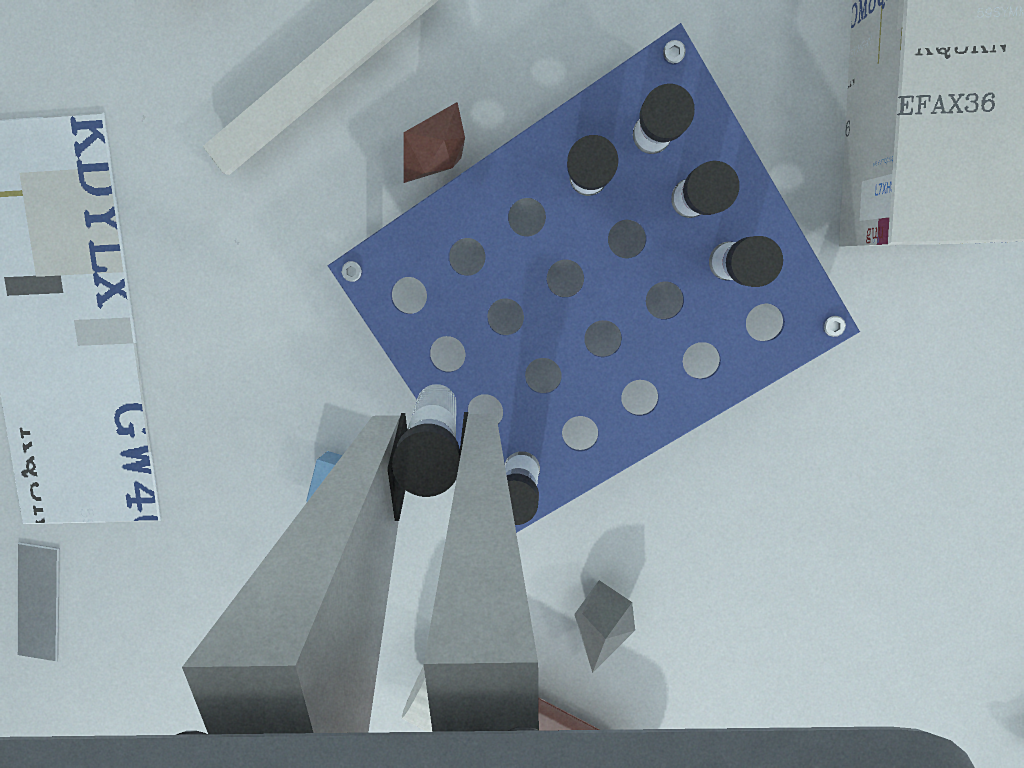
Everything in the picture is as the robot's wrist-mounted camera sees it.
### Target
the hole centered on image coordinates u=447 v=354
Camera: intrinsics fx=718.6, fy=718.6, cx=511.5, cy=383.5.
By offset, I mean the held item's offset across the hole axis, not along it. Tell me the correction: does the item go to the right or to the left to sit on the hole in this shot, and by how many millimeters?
To the left, 2.4 millimeters
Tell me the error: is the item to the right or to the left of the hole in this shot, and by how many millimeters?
To the right, 2.4 millimeters
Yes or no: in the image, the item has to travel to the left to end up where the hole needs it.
Yes
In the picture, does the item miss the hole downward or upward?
It misses downward in the picture.
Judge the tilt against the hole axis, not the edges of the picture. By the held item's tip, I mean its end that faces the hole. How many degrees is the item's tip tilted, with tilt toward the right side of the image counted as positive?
-8°
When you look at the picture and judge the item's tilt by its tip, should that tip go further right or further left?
The tip should go further right.
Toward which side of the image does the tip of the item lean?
Left
